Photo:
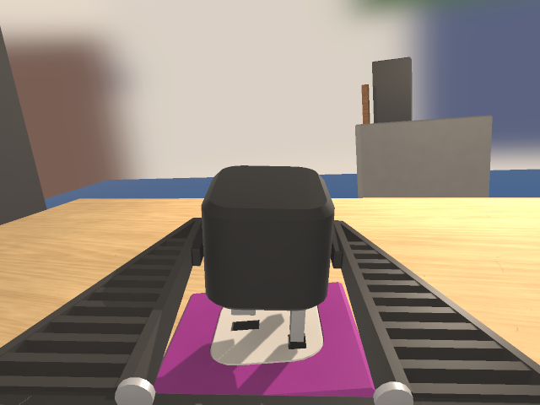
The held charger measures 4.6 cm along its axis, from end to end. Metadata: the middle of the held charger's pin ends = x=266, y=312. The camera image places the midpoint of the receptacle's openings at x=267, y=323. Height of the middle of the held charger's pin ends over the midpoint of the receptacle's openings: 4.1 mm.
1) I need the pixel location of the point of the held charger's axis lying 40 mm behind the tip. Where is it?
x=268, y=202
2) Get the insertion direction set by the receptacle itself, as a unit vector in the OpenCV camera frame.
[0.10, 0.96, 0.25]
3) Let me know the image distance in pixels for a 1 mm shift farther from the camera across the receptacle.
1.6
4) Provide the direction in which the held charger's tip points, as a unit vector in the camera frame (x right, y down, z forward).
[-0.02, 0.93, 0.37]
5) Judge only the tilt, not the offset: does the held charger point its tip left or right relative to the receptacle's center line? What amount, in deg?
left, 6 degrees
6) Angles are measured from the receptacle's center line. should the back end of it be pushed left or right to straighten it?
left
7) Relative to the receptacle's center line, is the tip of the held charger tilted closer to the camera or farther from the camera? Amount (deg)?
farther, 8 degrees
